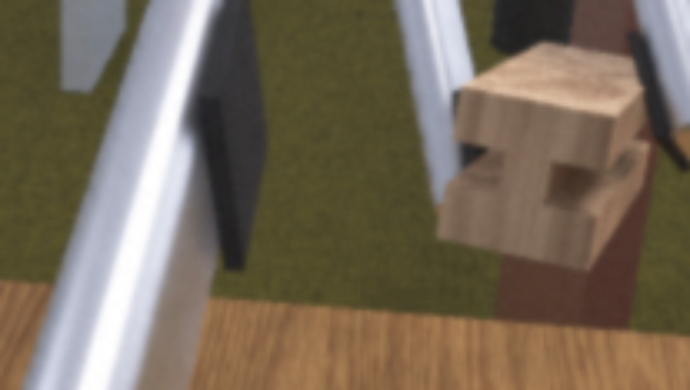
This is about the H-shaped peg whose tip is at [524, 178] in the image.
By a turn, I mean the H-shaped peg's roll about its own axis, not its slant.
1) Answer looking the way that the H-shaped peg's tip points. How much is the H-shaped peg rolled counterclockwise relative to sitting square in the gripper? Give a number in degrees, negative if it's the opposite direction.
29.4
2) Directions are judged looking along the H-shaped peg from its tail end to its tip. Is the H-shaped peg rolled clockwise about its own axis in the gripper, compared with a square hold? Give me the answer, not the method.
no
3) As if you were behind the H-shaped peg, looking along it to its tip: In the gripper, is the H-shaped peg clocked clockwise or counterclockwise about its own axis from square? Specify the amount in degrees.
counterclockwise, 29.4 degrees
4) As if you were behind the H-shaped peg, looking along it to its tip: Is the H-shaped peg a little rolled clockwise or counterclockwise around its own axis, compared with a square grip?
counterclockwise
